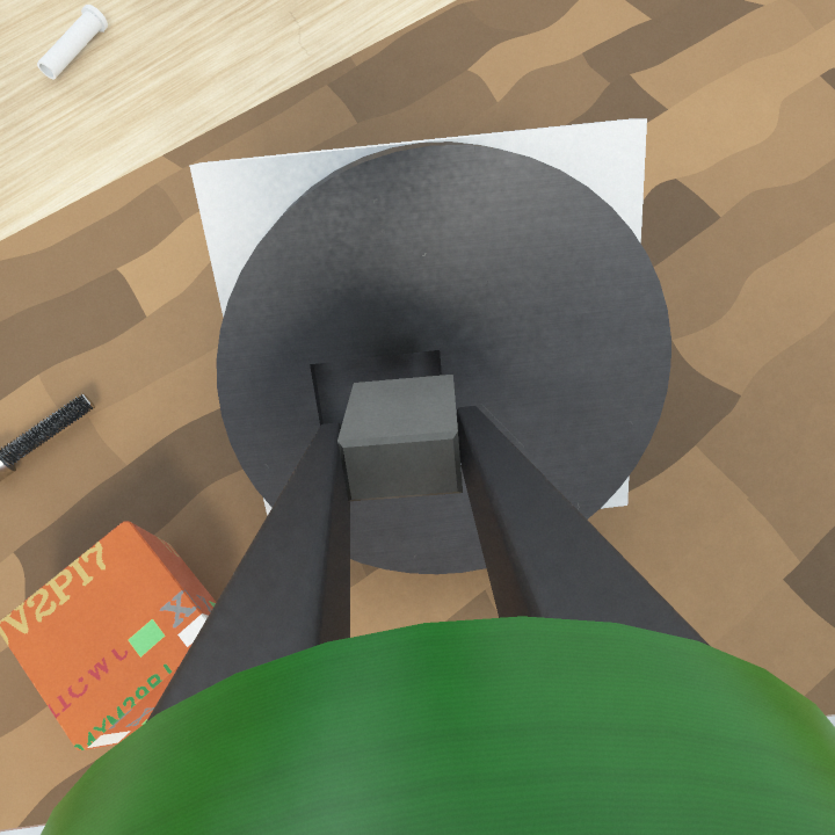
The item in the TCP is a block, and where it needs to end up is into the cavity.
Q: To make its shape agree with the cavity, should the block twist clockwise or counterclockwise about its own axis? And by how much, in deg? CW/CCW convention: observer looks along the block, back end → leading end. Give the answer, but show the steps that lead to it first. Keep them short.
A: Across its leading end, its midline runs from (362, 407) to (450, 400)
Matched to the cavity, that would run from (362, 407) to (450, 400)
So it's rolled about 0°
Answer: 0 degrees
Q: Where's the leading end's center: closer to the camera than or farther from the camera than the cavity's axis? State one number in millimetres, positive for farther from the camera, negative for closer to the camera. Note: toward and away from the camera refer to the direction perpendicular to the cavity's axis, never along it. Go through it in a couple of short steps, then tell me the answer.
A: Leading end at (406, 403), cavity at (380, 399)
Gap along the axis ≈ 9.4 mm
Pushed straight in, it lands at (403, 386)
Its miss has a component of 10.2 px closer to the camera
Scale that way ≈ 4.26 px/mm
Offset = 10.2 / 4.26 = 2.4 mm
Answer: -2.4
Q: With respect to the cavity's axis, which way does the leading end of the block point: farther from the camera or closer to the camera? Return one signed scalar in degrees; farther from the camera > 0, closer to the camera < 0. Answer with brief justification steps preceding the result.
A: If it were straight, the block would be seen about 23° from end-on
It's seen about 24° from end-on
Its back end leans 24 - 23 = 1° farther from the camera, so its leading end points closer to the camera
Answer: -1
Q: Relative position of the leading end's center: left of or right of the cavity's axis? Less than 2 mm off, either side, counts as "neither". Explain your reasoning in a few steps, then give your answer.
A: Leading end at (406, 403), cavity at (380, 399)
Gap along the axis ≈ 9.4 mm
Pushed straight in, it lands at (403, 386)
Its miss has a component of 24.8 px right
Scale that way ≈ 4.6 px/mm
Offset = 24.8 / 4.6 = 5.4 mm
Answer: right
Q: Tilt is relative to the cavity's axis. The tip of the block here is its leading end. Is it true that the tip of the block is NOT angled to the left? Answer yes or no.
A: yes
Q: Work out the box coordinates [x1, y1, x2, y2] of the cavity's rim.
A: [309, 349, 446, 446]
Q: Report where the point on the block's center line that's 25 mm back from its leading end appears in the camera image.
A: (401, 464)
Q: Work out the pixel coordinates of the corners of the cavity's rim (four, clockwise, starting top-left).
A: (309, 364), (439, 349), (446, 432), (323, 446)
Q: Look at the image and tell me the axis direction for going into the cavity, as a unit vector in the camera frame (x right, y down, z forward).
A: [-0.08, -0.41, 0.91]
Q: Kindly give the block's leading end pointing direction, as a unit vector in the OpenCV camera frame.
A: [0.02, -0.43, 0.90]
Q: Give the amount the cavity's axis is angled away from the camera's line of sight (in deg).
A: 23 degrees
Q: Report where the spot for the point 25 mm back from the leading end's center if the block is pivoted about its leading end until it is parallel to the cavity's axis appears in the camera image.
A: (415, 461)
